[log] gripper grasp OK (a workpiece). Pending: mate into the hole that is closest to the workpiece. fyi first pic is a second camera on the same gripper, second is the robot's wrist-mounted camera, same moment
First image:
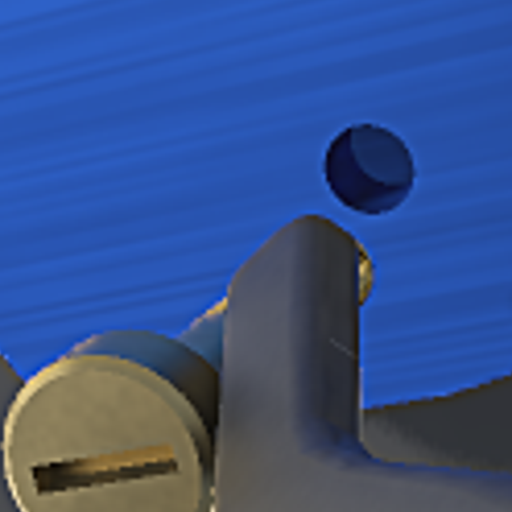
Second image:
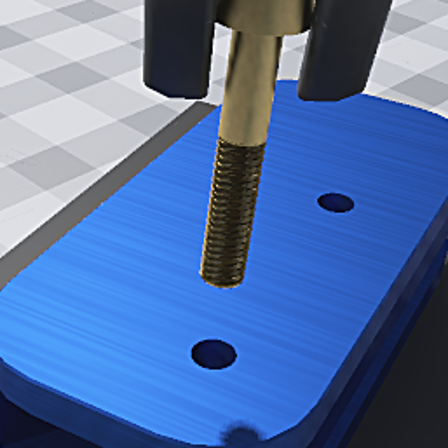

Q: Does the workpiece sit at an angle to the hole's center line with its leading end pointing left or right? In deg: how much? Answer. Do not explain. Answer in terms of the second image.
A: left, 3°

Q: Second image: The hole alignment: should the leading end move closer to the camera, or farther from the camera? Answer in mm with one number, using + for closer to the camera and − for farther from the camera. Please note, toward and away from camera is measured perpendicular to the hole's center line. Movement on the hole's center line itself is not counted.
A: -3

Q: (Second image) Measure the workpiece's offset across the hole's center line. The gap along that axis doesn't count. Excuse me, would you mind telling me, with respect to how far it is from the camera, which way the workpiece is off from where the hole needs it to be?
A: Too near the camera

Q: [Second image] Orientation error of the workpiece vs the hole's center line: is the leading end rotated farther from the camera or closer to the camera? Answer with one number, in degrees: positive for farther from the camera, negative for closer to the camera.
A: -5

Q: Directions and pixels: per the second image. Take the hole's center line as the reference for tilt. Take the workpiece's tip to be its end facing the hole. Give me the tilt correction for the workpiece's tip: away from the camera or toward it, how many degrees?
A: Away from the camera, 5°

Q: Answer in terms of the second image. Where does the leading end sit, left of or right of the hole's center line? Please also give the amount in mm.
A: 0 mm
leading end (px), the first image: (332, 271)
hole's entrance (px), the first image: (369, 169)
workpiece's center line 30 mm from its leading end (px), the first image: (168, 413)
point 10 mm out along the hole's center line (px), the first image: (330, 214)
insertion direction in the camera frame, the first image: [0.28, -0.41, 0.87]
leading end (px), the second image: (221, 277)
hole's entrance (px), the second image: (213, 354)
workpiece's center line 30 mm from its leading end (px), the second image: (254, 52)
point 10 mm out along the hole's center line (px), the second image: (218, 299)
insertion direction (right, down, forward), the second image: [-0.03, 0.77, 0.63]
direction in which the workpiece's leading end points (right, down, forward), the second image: [-0.09, 0.82, 0.57]
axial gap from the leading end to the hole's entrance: 16 mm
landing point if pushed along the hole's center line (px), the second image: (214, 366)
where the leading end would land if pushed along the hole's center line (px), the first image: (393, 196)

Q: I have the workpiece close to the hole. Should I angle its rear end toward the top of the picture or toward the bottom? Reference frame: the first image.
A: Bottom
